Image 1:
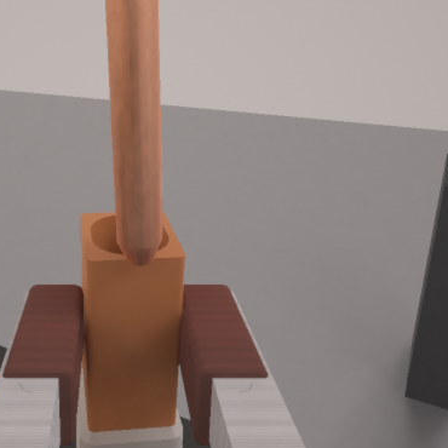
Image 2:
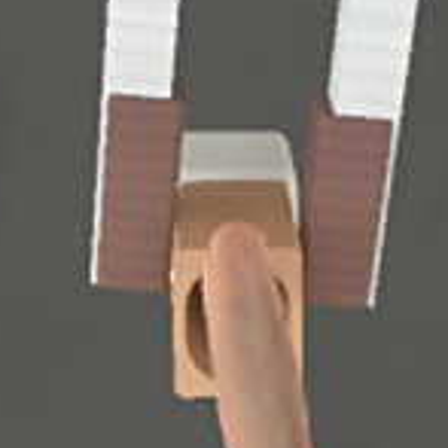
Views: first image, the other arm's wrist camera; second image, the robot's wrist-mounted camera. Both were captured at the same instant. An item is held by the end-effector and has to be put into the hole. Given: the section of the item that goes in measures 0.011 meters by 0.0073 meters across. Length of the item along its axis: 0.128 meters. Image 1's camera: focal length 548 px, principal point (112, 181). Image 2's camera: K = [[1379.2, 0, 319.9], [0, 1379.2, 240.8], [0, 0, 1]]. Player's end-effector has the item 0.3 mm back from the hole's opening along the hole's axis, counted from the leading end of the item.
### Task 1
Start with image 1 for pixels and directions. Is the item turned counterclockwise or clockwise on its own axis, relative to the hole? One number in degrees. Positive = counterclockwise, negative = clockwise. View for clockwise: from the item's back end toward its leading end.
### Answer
-15
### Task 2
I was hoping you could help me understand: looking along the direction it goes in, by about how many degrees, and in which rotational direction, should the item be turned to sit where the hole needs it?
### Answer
15° counterclockwise
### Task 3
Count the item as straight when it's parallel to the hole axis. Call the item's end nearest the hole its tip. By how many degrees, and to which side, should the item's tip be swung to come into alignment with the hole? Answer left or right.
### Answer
3 degrees, left
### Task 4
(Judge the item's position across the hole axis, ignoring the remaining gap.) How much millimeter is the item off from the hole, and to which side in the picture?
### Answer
2 mm to the right
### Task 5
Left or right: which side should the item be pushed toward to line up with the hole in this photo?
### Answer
left
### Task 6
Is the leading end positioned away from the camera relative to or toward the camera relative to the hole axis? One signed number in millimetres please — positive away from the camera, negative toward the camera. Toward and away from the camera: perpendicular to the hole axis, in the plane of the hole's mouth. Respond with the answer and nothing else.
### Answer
-10
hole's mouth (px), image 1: (128, 233)
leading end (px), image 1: (140, 256)
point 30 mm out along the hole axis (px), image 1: (131, 69)
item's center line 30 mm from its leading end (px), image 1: (134, 76)
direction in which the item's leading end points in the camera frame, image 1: [0.05, 0.95, 0.30]
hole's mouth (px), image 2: (238, 323)
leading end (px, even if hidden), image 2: (232, 251)
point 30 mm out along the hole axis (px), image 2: (243, 418)
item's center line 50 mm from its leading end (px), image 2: (265, 426)
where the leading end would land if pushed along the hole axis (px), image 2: (232, 250)
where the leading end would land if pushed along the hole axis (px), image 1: (140, 258)
